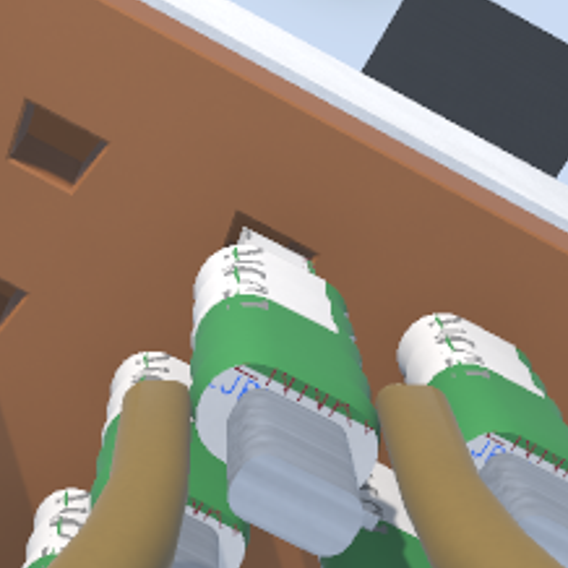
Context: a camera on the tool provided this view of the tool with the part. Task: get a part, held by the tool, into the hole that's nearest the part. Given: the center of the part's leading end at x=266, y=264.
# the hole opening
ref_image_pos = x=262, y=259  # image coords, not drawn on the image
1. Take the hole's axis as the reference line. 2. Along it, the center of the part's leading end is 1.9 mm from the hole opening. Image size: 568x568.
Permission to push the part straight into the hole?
Yes. It's lined up and straight, so push it straight in.
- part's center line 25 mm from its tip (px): x=274, y=335
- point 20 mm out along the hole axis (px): x=268, y=313
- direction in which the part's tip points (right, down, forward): [0.04, -0.25, 0.97]
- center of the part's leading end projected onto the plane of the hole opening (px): x=265, y=259
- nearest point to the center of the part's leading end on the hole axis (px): x=263, y=264
